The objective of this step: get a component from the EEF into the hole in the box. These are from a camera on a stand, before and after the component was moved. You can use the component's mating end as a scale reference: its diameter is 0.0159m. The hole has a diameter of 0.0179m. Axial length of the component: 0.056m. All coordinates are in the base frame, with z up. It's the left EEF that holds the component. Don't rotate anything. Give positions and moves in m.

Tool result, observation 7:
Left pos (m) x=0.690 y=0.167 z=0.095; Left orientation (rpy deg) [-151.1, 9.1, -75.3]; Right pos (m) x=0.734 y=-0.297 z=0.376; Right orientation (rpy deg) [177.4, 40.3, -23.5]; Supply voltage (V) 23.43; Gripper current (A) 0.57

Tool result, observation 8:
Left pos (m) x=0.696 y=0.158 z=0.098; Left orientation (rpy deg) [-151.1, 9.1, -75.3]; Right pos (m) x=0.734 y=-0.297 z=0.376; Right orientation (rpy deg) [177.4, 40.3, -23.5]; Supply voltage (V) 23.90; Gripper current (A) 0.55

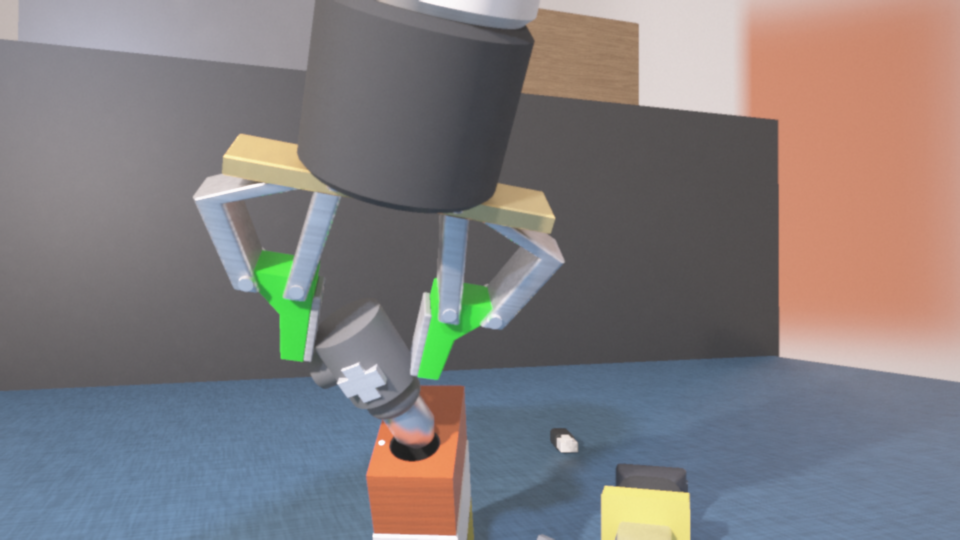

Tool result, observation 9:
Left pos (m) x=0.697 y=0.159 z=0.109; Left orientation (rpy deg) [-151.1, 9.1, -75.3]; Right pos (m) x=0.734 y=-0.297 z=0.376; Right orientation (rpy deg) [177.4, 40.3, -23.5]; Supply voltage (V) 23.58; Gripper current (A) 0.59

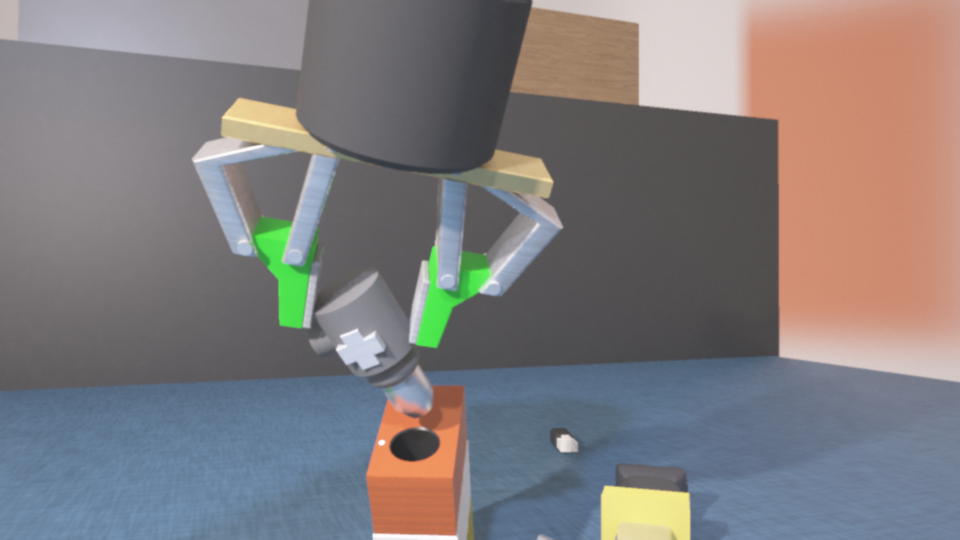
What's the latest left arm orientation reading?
[-151.1, 9.1, -75.3]

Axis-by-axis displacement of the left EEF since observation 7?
x=0.007 y=-0.008 z=0.014

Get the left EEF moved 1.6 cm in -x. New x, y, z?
x=0.681 y=0.159 z=0.109
